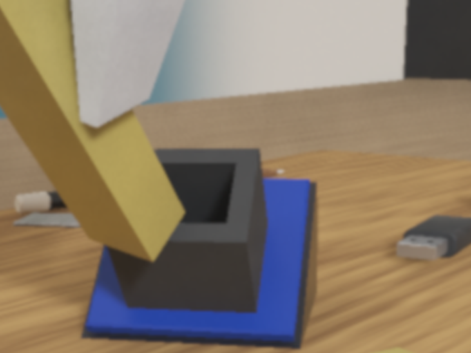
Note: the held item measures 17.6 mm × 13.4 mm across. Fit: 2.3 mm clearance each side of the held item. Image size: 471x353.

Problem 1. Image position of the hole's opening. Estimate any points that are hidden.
x=182, y=192

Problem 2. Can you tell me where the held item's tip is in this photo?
x=137, y=228

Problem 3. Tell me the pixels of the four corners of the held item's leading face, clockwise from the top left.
x=123, y=198, x=181, y=216, x=153, y=259, x=95, y=239

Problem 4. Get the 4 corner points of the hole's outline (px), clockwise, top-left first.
x=142, y=162, x=236, y=162, x=226, y=223, x=128, y=222

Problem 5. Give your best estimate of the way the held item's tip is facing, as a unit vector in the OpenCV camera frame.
[0.34, 0.49, 0.80]

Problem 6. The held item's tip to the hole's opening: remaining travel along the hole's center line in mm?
3.5 mm

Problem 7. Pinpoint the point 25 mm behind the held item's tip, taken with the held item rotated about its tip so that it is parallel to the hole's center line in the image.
x=114, y=147

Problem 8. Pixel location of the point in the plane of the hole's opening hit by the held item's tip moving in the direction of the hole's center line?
x=140, y=238

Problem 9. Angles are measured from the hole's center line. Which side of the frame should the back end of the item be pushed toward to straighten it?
Right

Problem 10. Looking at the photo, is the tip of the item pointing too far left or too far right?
It's pointing too far right.

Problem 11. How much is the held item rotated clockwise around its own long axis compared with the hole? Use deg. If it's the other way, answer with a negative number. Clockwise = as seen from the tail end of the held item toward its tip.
+24

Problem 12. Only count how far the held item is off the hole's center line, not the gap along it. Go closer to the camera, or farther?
Farther.

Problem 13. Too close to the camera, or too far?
Too close.

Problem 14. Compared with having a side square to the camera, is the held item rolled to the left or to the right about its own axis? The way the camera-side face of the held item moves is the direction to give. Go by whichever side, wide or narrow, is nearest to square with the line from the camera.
Right

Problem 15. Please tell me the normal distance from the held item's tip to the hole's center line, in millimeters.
15.4
